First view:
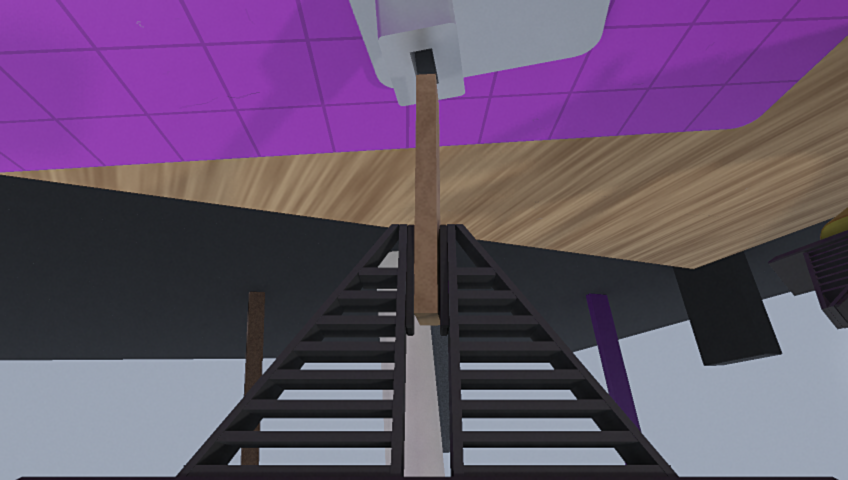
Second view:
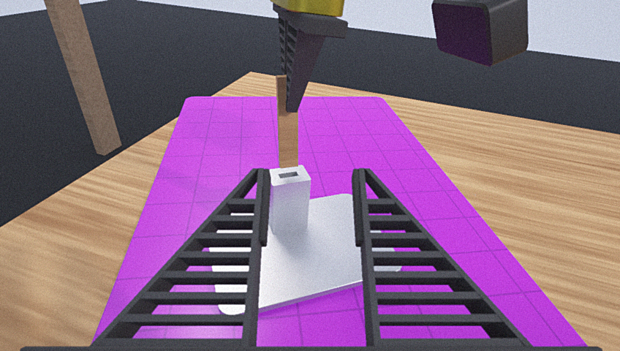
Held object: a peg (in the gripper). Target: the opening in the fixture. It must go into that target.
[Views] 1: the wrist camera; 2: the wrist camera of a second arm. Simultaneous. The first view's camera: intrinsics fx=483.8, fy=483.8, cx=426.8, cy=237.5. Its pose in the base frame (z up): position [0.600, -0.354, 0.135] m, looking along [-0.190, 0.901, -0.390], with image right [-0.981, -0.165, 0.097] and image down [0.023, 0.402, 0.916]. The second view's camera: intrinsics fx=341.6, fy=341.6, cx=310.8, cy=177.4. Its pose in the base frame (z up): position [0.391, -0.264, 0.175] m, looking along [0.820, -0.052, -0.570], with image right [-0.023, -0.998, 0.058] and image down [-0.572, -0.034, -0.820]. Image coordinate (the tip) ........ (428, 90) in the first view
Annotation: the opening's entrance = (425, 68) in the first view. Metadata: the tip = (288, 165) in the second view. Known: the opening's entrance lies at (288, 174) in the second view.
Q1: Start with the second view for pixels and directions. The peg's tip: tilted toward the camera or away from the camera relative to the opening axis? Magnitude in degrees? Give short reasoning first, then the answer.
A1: Tip at (288, 165)
30 mm back along its center line: (287, 121)
If it were straight, that would be at (289, 123)
The difference has a component of 2.1 px away from the camera
At about 0.74 px/mm, that's 2.1 / 0.74 = 2.8 mm
Its back end leans asin(2.8 / 30) = 5° that way, so its tip points toward the camera
Answer: 5° toward

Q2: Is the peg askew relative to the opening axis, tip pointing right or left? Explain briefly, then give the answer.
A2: Tip at (288, 165)
30 mm back along its center line: (287, 121)
If it were straight, that would be at (289, 123)
The difference has a component of 1.9 px left
At about 1.68 px/mm, that's 1.9 / 1.68 = 1.1 mm
Its back end leans asin(1.1 / 30) = 2° that way, so its tip points right
Answer: right

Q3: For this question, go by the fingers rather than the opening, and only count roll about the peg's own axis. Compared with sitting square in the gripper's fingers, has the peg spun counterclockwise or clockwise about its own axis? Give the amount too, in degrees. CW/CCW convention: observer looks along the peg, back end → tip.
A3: 5° counterclockwise

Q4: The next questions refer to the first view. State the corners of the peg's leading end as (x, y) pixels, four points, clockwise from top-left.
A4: (416, 74), (435, 73), (439, 105), (421, 106)

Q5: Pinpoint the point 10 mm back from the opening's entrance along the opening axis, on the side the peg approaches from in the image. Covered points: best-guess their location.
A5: (428, 100)

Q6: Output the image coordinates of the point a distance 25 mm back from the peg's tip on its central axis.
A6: (428, 180)

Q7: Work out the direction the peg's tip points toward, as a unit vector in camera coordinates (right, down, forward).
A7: [0.00, -0.93, 0.37]

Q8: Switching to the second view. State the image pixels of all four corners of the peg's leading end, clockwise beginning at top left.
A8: (278, 165), (296, 163), (298, 166), (280, 168)

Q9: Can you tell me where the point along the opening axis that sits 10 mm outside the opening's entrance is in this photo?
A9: (288, 161)

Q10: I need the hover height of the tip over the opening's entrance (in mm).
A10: 7.0

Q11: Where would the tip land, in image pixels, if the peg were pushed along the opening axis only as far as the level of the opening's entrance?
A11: (288, 174)

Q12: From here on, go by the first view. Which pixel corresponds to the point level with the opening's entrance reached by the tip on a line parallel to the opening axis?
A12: (425, 68)
